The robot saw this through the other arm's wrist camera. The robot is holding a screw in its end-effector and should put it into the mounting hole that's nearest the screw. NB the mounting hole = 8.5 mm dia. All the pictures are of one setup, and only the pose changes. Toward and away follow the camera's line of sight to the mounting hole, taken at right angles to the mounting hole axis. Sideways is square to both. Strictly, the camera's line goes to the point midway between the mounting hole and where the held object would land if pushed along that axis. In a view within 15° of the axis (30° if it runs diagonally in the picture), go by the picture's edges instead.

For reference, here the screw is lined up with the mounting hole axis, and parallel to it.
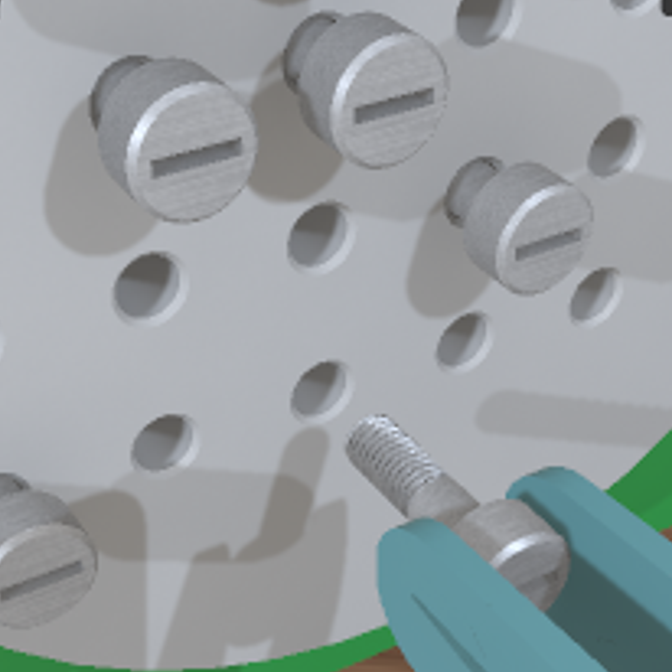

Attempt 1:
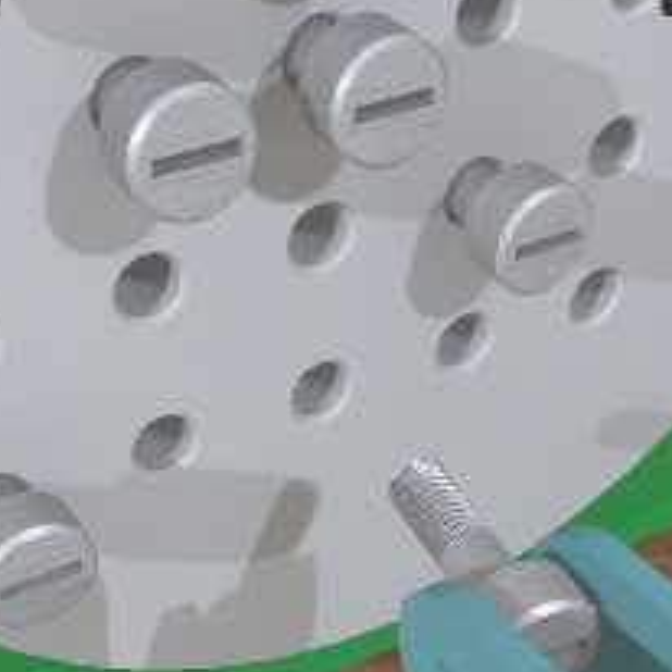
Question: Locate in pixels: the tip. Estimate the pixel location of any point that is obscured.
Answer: (413, 480)
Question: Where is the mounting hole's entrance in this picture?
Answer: (322, 393)
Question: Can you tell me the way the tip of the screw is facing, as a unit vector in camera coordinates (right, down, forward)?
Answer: [-0.38, -0.60, 0.71]

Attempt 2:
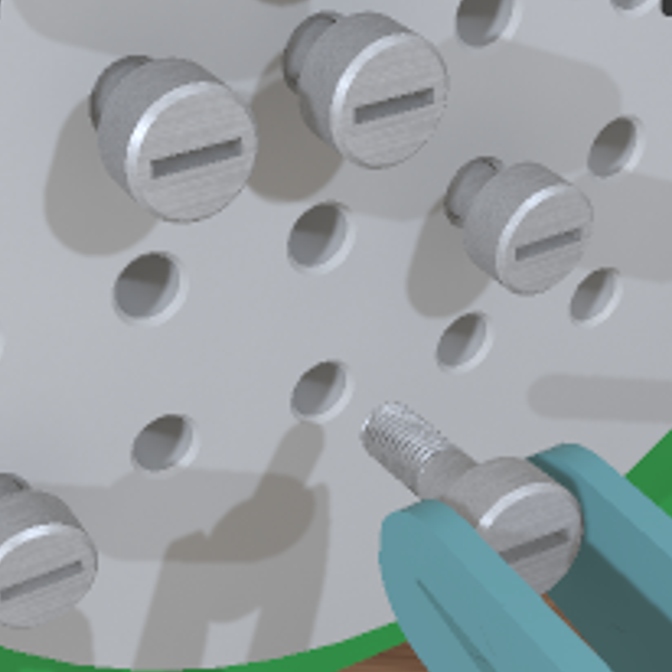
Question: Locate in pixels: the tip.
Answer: (386, 429)
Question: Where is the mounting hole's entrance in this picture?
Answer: (322, 393)
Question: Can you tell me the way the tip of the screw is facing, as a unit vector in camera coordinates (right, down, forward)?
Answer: [-0.42, -0.44, 0.80]

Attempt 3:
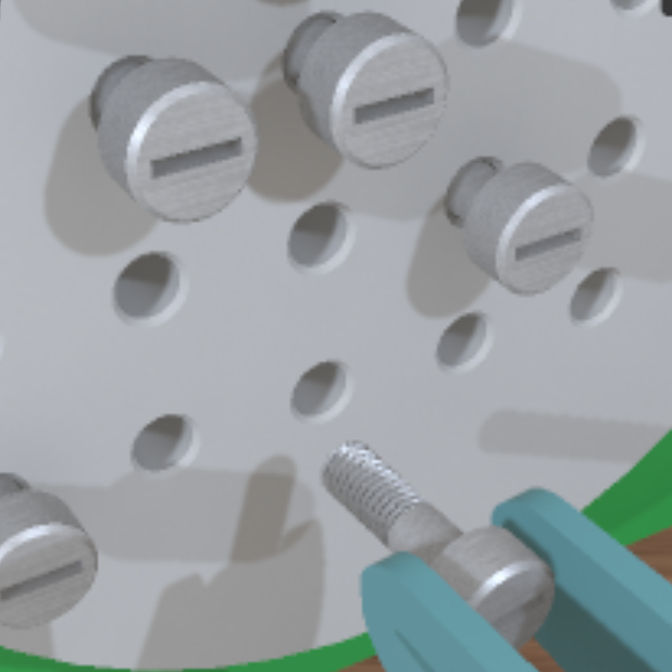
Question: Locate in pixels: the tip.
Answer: (344, 465)
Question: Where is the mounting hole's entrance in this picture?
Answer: (322, 393)
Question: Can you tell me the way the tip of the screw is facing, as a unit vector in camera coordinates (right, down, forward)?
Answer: [-0.54, -0.54, 0.64]
